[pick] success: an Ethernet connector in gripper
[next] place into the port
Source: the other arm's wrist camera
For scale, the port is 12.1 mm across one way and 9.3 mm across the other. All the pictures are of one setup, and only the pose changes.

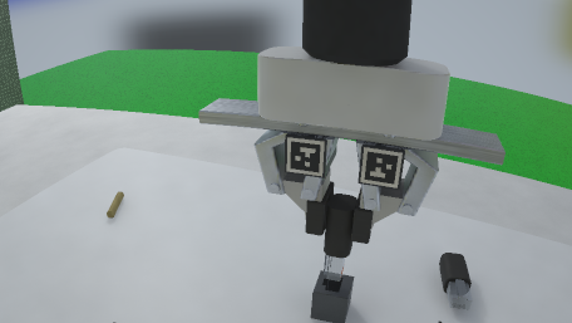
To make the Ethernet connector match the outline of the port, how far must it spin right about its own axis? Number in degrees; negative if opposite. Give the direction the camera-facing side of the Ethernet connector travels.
0
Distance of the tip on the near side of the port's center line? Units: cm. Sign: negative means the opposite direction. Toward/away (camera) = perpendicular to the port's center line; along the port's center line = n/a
0.0
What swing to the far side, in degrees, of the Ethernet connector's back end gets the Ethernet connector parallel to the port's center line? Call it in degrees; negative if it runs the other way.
0
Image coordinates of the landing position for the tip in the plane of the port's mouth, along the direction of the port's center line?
[334, 283]
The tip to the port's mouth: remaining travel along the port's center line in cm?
0.6 cm

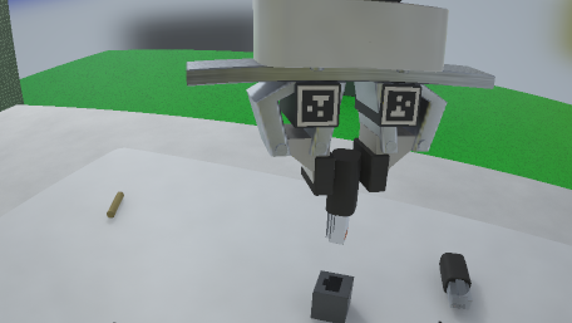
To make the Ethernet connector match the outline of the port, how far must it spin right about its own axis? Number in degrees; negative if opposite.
1
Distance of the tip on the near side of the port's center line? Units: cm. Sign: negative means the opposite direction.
0.3
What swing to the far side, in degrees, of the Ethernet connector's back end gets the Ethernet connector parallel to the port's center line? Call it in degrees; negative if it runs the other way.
-2
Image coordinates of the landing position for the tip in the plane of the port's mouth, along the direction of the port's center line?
[332, 288]
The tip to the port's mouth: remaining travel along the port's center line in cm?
3.0 cm

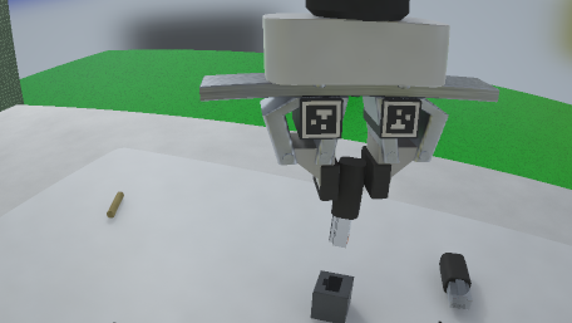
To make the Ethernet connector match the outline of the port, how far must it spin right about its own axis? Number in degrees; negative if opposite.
-1
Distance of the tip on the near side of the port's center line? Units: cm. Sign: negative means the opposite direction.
-0.4
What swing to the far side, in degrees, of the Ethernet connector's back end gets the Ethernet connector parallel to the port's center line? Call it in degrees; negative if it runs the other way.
-8
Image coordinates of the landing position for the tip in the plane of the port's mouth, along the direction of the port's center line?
[336, 279]
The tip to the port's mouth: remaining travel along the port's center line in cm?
2.3 cm

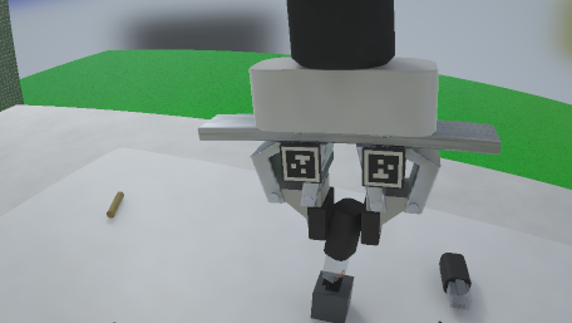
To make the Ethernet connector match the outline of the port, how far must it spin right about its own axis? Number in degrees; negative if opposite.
23
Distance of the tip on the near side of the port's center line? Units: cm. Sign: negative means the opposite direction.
-0.1
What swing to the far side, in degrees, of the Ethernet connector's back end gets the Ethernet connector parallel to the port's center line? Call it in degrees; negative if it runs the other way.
1
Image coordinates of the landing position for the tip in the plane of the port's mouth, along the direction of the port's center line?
[333, 281]
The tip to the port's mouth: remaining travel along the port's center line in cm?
0.4 cm

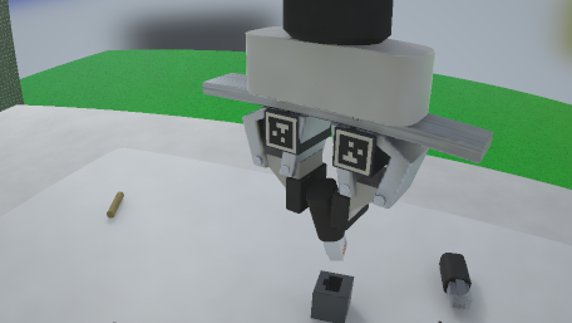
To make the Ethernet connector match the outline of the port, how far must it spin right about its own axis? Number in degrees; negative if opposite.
1
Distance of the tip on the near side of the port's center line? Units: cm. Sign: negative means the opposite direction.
-0.6
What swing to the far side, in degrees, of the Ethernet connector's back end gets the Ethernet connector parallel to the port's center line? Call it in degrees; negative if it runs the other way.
12
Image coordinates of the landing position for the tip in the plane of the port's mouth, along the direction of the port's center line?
[336, 276]
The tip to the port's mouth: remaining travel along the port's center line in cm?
1.5 cm

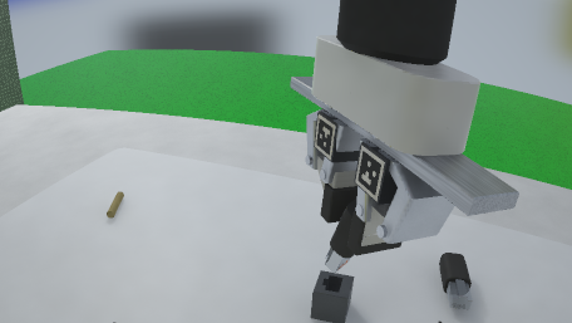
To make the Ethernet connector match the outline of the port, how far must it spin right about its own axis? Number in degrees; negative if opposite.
27
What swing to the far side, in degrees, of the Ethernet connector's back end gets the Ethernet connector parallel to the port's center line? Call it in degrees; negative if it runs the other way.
17
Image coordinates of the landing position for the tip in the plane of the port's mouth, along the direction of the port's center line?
[334, 283]
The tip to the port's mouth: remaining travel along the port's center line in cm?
1.3 cm

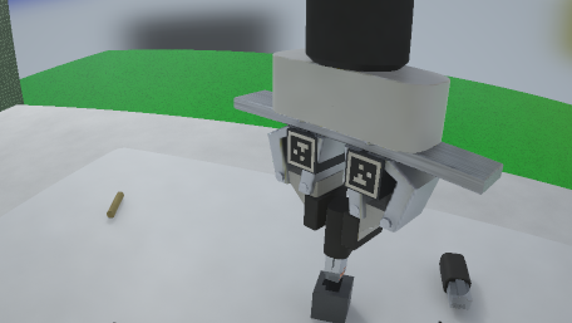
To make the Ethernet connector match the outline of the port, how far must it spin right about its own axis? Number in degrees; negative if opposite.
10
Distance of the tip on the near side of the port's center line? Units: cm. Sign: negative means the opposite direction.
-0.2
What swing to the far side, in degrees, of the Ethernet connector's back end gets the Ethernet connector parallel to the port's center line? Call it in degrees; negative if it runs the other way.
0
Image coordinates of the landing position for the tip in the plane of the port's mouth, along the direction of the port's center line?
[335, 281]
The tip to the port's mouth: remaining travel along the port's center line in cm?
0.4 cm

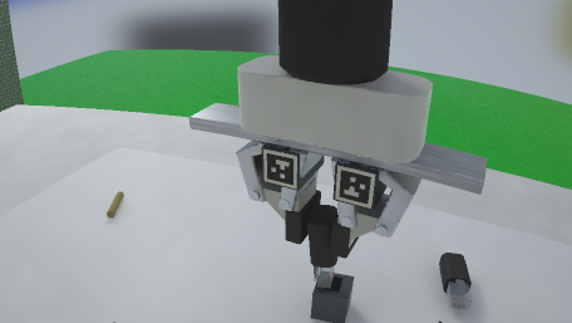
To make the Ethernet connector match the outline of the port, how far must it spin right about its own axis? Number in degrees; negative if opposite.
-1
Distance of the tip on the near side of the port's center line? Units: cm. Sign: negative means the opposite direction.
0.0
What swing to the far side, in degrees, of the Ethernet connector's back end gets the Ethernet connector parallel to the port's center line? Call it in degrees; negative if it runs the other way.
6
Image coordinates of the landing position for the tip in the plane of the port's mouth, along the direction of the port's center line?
[325, 282]
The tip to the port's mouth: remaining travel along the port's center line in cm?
0.2 cm
